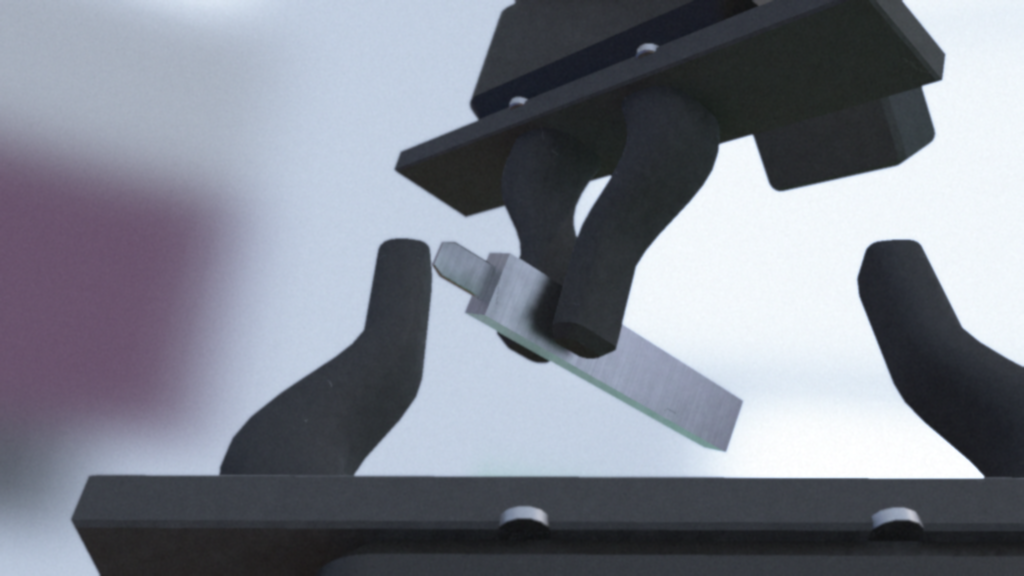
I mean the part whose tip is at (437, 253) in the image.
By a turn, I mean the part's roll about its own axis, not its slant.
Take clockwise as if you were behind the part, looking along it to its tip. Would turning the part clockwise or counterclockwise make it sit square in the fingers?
clockwise
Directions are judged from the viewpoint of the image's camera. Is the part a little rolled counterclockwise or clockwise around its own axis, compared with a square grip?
clockwise
